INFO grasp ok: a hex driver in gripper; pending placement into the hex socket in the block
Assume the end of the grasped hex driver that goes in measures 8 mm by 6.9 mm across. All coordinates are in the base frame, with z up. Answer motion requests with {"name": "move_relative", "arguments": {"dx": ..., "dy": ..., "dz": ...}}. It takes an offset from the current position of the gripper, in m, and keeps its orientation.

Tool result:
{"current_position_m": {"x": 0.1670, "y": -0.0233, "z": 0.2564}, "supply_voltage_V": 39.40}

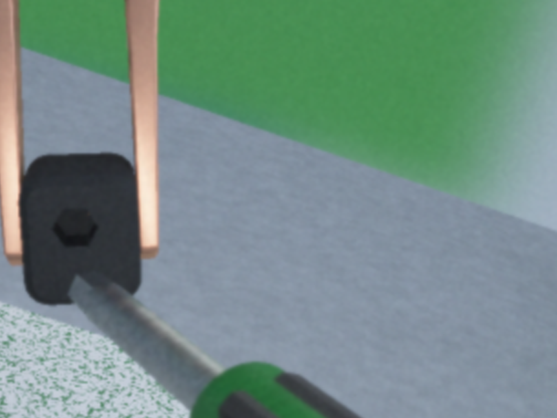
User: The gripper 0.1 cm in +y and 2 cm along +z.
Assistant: {"name": "move_relative", "arguments": {"dx": 0.0000, "dy": 0.0010, "dz": 0.0200}}
